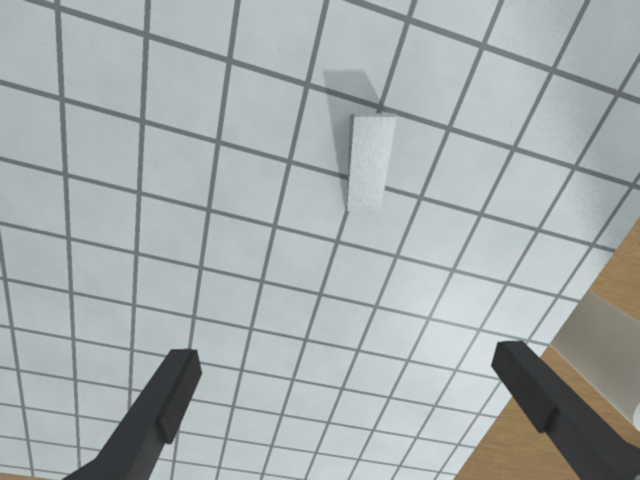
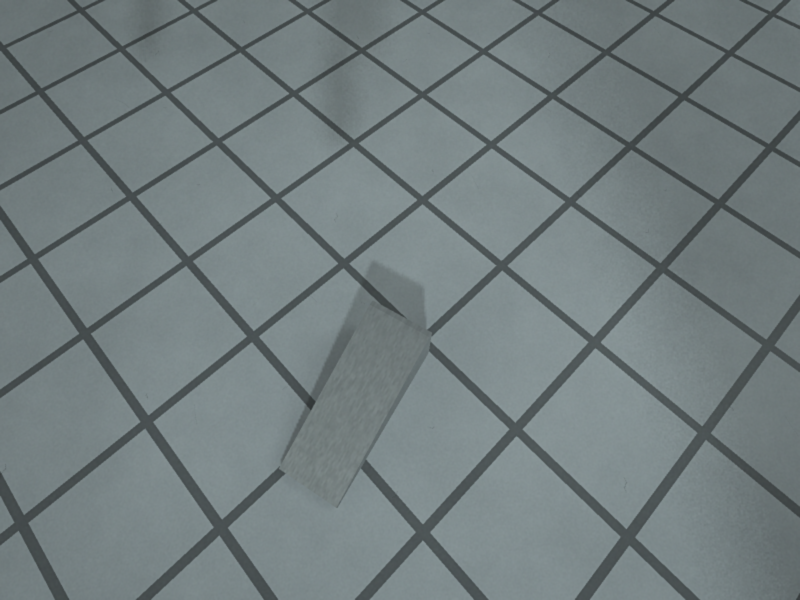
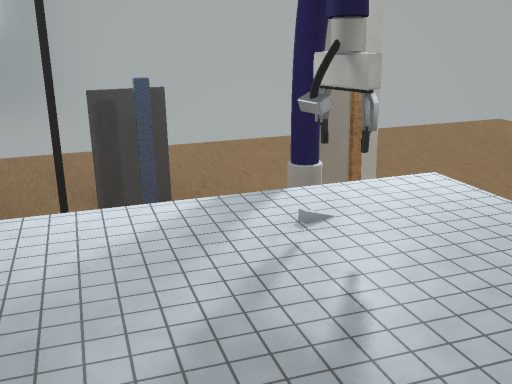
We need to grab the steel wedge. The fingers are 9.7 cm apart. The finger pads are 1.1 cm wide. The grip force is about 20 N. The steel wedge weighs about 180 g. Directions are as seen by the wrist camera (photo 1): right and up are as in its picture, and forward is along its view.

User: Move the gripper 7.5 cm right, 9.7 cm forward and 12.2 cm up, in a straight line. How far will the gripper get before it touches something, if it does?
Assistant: About 14.8 cm

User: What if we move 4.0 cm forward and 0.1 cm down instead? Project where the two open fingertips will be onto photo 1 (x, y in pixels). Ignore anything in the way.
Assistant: (235, 328) and (443, 323)

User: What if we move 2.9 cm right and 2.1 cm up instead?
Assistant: (287, 298) and (578, 291)

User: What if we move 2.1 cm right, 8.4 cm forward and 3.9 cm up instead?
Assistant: (290, 241) and (448, 238)

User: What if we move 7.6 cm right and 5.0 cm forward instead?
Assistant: (394, 319) and (586, 315)
